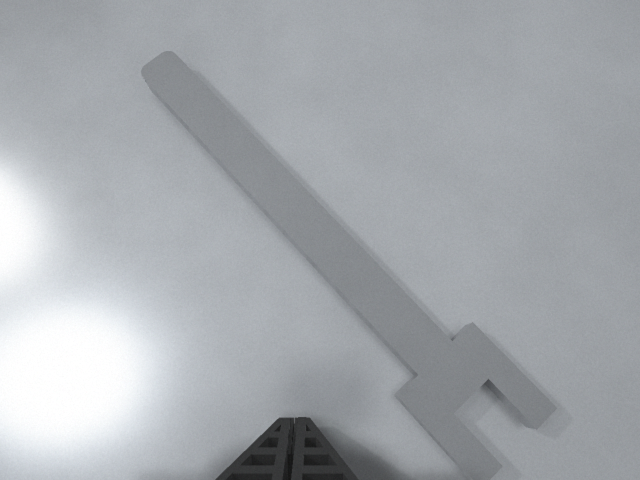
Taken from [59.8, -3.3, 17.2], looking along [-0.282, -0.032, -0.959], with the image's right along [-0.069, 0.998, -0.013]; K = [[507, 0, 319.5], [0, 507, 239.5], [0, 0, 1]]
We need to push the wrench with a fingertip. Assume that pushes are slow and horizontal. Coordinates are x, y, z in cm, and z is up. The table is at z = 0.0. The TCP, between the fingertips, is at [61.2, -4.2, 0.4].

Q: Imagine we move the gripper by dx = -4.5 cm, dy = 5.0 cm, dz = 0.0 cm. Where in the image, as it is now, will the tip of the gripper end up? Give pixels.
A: [455, 301]

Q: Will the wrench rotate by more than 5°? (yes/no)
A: yes

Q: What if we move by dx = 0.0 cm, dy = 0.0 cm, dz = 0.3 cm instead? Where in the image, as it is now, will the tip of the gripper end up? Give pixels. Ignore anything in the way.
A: [294, 435]
